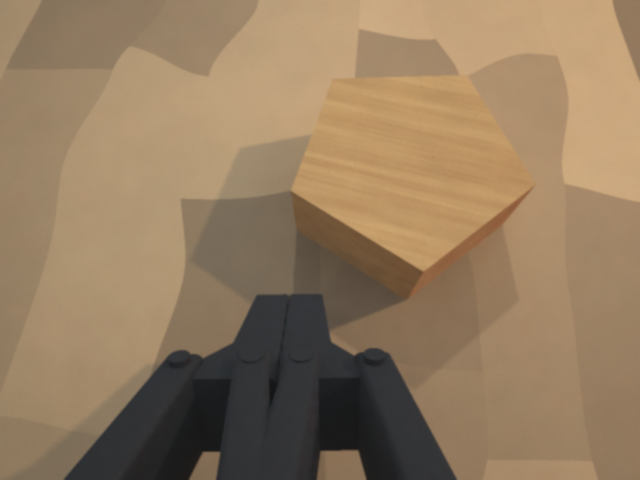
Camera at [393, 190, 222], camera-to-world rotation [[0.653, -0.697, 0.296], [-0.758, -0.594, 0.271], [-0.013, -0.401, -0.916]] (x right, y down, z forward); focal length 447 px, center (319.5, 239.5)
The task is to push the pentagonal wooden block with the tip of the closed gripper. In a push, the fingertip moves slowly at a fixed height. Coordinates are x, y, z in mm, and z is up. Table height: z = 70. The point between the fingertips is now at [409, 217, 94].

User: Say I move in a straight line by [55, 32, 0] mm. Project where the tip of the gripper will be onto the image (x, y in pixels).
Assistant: [329, 142]

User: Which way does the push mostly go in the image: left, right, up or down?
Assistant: up

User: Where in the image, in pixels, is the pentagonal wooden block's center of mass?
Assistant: [402, 178]

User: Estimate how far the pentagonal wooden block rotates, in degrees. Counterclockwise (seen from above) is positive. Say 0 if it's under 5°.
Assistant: -38

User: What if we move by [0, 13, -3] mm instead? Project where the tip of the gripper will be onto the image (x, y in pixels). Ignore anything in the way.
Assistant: [259, 297]

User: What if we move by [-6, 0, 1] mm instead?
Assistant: [274, 339]
